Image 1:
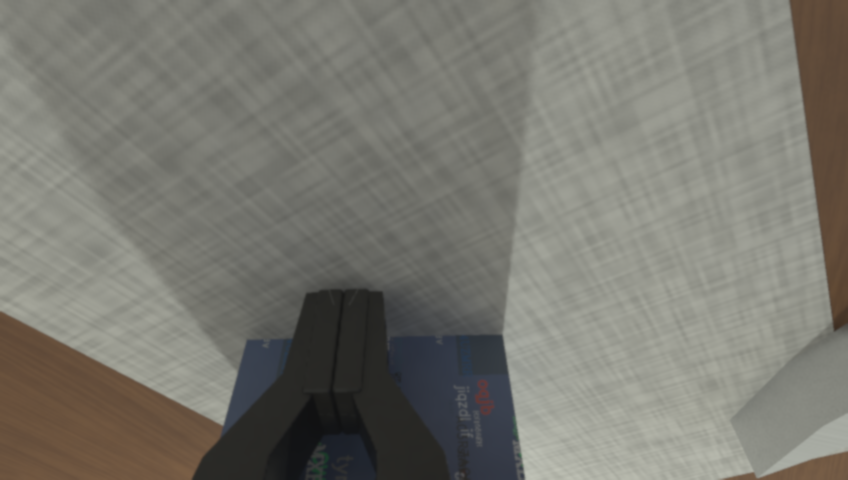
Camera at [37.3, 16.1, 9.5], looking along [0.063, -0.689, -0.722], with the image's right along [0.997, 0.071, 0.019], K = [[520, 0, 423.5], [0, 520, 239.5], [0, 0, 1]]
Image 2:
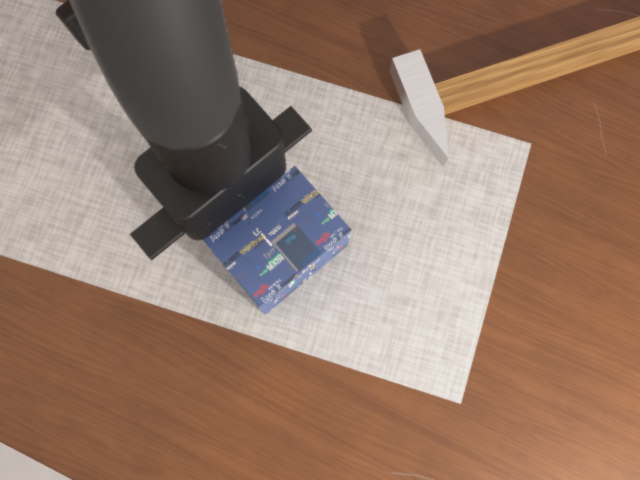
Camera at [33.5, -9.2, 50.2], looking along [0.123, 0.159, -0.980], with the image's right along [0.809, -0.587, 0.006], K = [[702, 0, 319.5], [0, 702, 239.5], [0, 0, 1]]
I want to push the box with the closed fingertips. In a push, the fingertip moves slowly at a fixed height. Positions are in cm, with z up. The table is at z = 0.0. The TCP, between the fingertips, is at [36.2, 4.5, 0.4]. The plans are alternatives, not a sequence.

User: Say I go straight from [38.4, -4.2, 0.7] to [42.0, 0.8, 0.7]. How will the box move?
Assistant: It slides, and turns counterclockwise by about 35° (seen from above).

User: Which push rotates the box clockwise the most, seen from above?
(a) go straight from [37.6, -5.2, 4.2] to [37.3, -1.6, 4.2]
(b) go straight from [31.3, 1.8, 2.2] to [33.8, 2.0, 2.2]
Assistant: (b)

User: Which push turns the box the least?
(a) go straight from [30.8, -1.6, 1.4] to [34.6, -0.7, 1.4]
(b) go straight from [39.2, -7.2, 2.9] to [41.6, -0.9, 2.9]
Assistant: (a)
